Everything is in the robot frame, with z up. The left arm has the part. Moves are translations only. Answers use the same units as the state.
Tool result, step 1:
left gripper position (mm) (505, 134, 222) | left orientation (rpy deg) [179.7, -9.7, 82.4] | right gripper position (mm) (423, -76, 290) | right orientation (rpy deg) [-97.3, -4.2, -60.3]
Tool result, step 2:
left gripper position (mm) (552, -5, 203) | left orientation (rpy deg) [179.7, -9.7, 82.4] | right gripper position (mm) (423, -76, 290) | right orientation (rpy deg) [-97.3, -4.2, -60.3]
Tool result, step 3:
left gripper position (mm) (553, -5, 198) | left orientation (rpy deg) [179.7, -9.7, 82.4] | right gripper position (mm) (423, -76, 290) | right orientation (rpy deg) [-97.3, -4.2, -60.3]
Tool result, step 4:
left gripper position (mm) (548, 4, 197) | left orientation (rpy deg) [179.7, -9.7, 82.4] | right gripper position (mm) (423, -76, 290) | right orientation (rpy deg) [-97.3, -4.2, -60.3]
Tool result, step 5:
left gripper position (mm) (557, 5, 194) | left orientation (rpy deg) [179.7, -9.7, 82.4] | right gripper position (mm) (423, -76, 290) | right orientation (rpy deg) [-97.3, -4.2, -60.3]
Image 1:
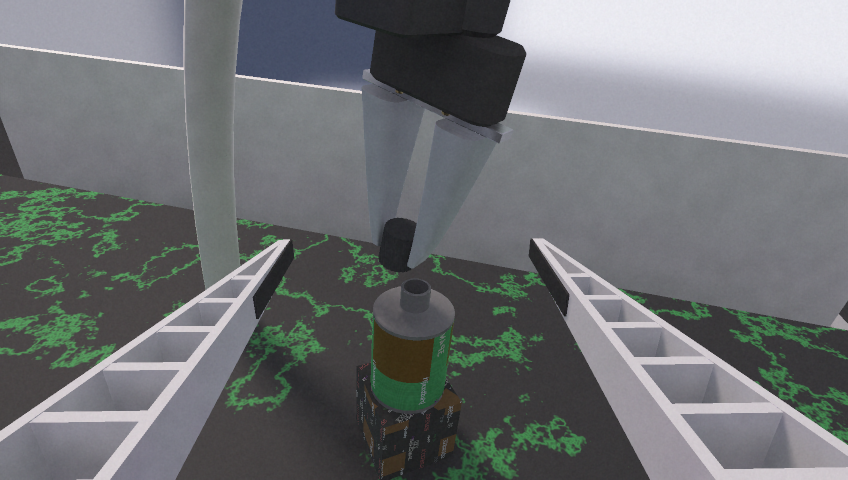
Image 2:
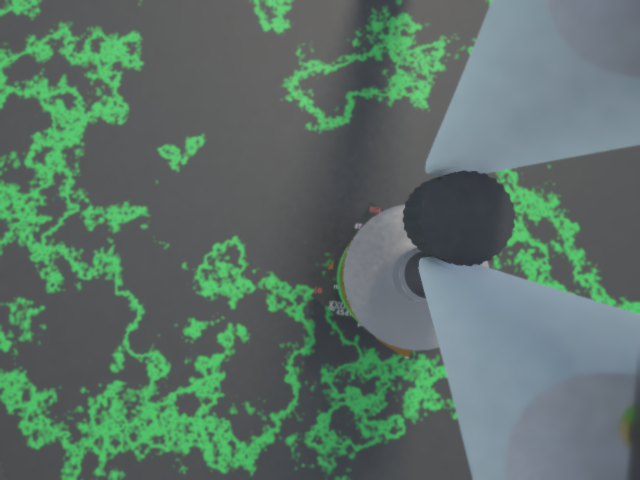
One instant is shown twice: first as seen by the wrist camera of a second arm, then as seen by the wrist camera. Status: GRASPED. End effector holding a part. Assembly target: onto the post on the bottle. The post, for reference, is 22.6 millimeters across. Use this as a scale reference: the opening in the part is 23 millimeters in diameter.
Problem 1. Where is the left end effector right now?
(557, 5, 194)
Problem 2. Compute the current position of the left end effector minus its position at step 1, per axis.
(52, -129, -28)
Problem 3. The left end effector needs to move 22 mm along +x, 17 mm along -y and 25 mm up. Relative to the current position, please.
(22, -17, 25)
